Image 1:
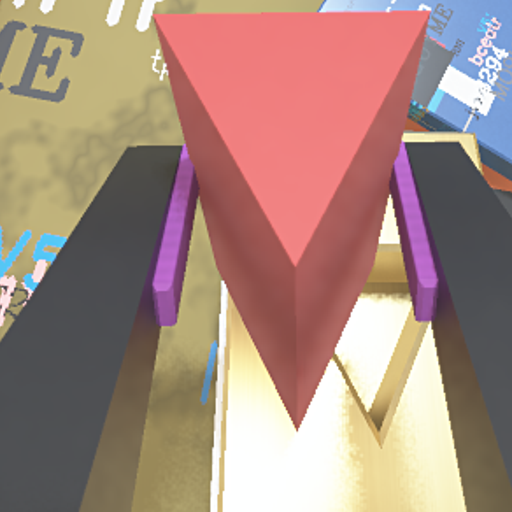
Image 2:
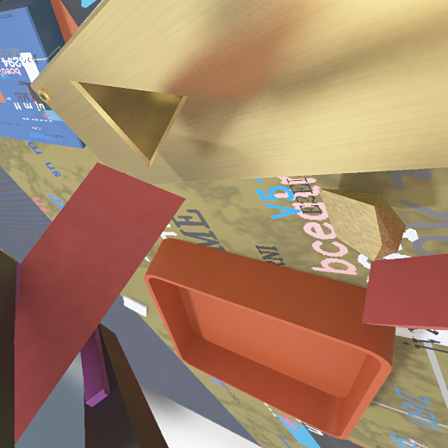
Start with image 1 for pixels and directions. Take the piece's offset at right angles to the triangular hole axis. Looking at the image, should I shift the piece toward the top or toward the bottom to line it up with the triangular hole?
Shift it toward the top of the image.

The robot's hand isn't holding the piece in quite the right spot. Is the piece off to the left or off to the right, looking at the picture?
It's off to the left.

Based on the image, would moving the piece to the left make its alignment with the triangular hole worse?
Yes

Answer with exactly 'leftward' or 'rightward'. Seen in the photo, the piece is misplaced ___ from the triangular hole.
leftward

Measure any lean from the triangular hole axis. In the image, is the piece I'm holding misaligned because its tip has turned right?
Yes

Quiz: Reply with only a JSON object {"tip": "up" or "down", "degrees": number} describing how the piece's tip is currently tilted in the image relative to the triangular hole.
{"tip": "down", "degrees": 5}
